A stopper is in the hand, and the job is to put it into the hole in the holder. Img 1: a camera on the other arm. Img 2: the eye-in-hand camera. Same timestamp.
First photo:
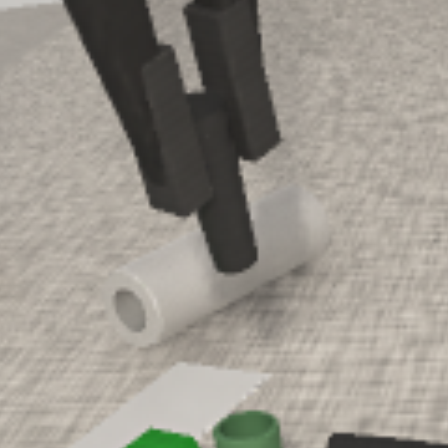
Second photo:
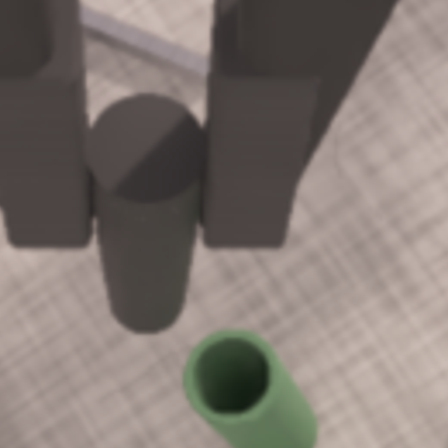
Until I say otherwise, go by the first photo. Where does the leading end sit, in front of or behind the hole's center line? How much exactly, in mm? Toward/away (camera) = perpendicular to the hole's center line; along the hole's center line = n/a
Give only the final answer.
1.3 mm behind

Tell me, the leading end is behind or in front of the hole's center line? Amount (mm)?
1.3 mm behind

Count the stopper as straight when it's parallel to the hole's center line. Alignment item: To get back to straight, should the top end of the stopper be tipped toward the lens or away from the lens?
The top end should be tipped 14° away from the lens.

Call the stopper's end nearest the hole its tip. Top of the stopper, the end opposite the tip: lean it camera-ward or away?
Away
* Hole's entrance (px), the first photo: (245, 425)
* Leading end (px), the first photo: (236, 260)
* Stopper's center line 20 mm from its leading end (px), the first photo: (216, 186)
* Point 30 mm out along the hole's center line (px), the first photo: (226, 308)
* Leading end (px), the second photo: (146, 298)
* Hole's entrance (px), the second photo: (231, 376)
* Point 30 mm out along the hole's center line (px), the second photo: (191, 328)
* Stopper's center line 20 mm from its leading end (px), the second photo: (146, 232)
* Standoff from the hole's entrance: 40.5 mm
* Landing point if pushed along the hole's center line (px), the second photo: (207, 368)
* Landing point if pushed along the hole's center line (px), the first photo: (261, 420)

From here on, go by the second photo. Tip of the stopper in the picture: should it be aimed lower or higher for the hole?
higher

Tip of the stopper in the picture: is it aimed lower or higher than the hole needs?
lower
